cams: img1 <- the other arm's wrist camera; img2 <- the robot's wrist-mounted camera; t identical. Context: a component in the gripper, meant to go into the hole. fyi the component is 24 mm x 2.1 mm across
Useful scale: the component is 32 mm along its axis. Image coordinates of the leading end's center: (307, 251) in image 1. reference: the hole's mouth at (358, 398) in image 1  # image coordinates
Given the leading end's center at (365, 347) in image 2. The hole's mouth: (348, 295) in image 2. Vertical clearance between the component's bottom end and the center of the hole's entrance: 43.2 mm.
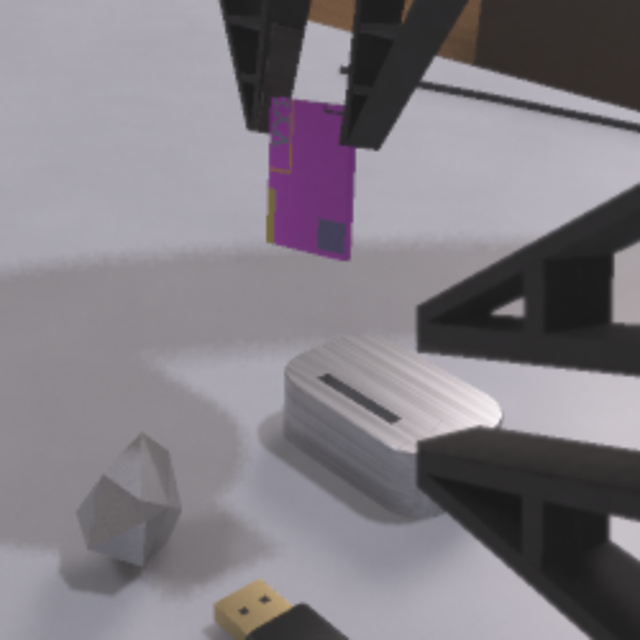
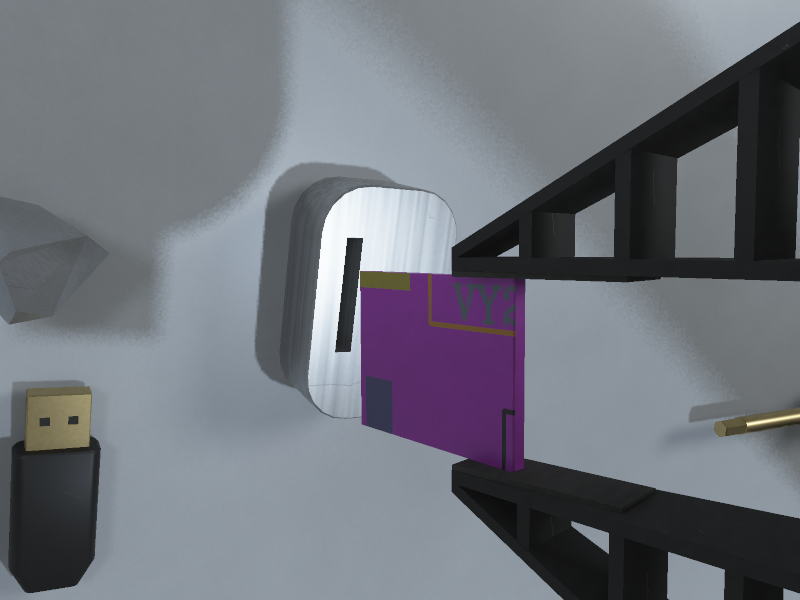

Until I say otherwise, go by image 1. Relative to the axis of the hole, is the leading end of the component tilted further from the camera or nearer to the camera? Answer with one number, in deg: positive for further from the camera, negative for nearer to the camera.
-15
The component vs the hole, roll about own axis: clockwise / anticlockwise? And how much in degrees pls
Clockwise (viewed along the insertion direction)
anticlockwise, 2°
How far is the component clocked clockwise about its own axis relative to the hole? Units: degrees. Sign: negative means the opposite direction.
-2
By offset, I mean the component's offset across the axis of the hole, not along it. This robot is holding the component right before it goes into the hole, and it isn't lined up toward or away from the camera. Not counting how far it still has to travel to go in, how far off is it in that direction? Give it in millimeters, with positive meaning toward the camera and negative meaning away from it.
+10.4 mm
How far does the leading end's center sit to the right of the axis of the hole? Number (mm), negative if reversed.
-13.7
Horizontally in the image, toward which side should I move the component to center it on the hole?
The right.
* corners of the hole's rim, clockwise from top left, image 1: (316, 378), (327, 373), (402, 418), (391, 424)
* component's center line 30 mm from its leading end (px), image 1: (313, 111)
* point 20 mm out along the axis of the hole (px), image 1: (363, 325)
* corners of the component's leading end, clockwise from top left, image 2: (359, 271), (370, 270), (371, 422), (360, 424)
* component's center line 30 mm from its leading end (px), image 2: (507, 373)
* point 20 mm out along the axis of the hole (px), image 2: (391, 320)
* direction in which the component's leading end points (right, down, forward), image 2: [-0.63, -0.06, 0.78]
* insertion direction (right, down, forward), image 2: [-0.47, -0.24, 0.85]
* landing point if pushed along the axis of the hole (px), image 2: (275, 285)
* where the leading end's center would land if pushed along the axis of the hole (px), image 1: (299, 418)
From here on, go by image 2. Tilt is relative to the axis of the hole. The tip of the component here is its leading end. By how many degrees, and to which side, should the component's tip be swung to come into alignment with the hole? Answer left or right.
11 degrees, right
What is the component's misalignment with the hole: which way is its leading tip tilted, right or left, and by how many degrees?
Left, 11 degrees
